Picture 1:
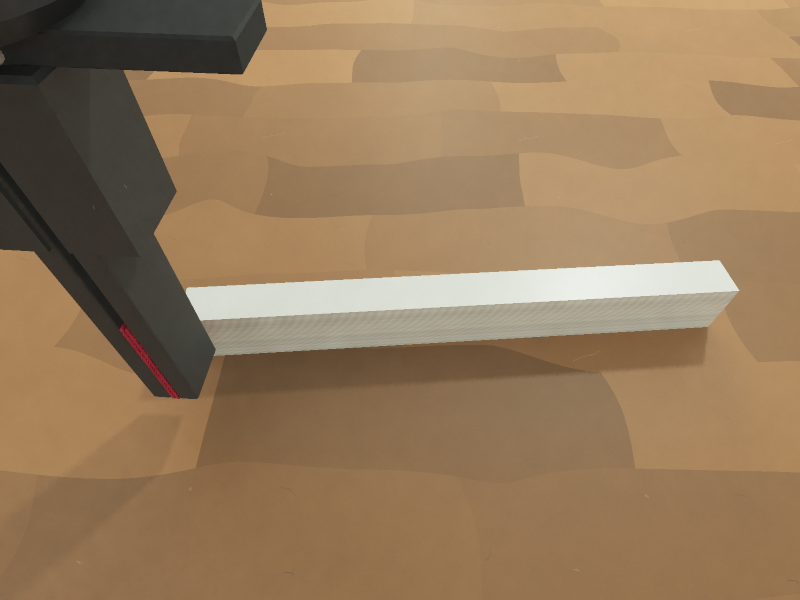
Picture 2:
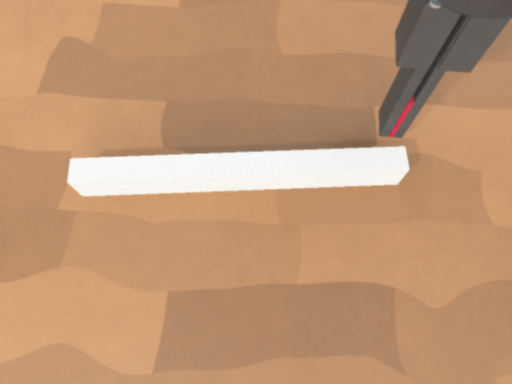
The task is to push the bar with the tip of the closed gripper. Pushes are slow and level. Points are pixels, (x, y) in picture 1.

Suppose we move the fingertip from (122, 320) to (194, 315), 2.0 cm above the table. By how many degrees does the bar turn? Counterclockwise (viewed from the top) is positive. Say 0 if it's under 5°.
0
